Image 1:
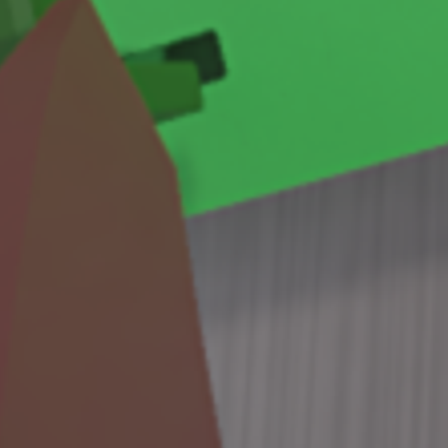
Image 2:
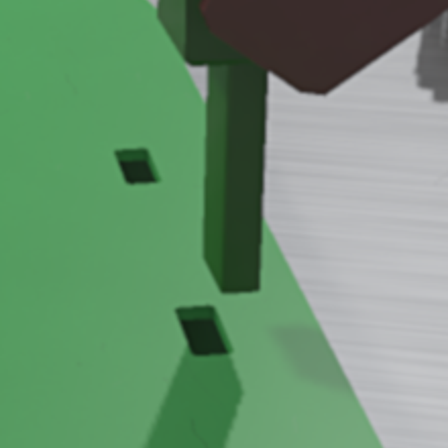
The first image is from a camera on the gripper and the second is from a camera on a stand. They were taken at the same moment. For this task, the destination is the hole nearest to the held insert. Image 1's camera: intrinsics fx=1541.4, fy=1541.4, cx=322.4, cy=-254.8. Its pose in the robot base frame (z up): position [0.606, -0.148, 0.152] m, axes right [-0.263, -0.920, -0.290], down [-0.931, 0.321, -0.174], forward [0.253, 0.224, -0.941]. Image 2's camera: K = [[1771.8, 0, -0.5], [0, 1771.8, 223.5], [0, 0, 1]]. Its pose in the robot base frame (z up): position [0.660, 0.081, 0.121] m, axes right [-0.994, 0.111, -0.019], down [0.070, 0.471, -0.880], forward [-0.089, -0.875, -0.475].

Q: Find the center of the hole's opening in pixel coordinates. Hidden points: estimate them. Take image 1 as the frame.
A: (171, 68)
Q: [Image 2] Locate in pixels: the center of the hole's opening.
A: (203, 330)
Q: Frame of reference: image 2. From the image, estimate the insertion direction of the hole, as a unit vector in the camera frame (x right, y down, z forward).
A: [0.02, 0.88, 0.48]
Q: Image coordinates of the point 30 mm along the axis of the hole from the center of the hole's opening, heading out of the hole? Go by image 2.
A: (213, 94)
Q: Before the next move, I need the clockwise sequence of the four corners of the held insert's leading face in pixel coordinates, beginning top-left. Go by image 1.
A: (87, 91), (194, 60), (206, 110), (98, 141)
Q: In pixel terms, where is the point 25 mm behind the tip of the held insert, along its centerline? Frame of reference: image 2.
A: (237, 66)
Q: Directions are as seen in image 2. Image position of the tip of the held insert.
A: (230, 272)
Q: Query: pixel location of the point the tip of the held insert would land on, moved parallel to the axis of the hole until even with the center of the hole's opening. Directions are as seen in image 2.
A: (227, 328)
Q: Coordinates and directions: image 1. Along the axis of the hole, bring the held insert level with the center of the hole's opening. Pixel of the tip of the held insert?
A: (177, 97)
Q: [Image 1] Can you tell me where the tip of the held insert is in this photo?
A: (146, 100)
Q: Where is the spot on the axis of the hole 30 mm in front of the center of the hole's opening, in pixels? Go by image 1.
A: (24, 76)
